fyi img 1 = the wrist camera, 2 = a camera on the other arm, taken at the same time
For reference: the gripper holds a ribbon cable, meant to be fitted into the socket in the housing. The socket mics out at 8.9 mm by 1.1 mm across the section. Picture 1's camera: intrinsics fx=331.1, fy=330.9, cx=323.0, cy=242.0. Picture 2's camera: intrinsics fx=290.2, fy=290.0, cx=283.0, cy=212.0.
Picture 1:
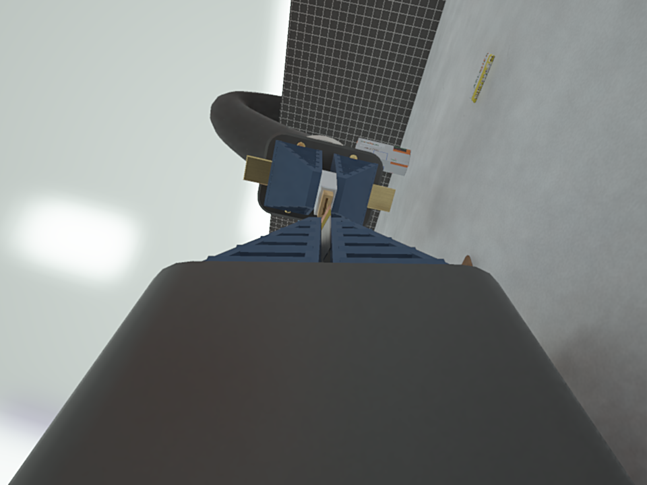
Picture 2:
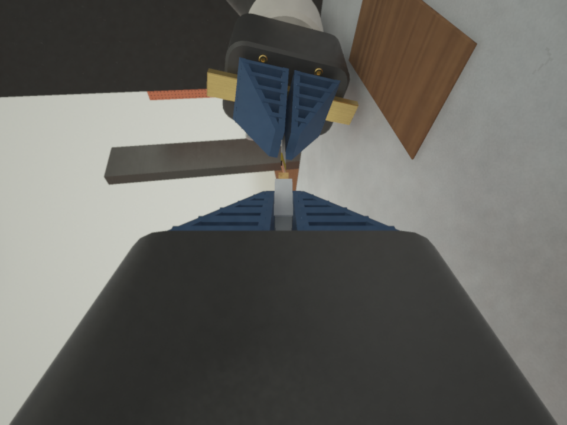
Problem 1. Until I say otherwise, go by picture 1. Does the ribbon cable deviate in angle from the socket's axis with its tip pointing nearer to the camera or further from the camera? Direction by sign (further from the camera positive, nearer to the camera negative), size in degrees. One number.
0
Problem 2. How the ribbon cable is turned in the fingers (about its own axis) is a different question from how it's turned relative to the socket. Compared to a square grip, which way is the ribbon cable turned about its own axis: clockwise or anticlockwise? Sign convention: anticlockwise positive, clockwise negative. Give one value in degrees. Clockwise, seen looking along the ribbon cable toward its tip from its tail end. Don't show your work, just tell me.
-25
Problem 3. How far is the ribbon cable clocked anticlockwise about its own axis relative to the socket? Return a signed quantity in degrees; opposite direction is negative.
-13
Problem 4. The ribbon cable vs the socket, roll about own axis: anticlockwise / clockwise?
Clockwise
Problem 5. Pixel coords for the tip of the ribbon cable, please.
(325, 212)
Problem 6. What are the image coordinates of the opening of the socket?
(325, 207)
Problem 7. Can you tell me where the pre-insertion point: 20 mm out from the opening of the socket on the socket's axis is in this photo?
(324, 229)
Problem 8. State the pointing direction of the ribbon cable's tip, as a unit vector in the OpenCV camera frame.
[0.01, -0.54, 0.84]
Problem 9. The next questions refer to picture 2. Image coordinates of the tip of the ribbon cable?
(283, 172)
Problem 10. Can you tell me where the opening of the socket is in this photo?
(283, 182)
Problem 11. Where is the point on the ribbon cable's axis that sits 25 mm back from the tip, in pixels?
(283, 140)
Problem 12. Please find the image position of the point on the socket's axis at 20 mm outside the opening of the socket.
(283, 154)
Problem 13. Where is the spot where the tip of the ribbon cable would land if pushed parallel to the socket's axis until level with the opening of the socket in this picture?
(283, 185)
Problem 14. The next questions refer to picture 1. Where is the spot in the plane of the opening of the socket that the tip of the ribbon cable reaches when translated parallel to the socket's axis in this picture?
(326, 203)
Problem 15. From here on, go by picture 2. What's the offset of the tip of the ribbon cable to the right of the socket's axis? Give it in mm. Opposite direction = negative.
0.0
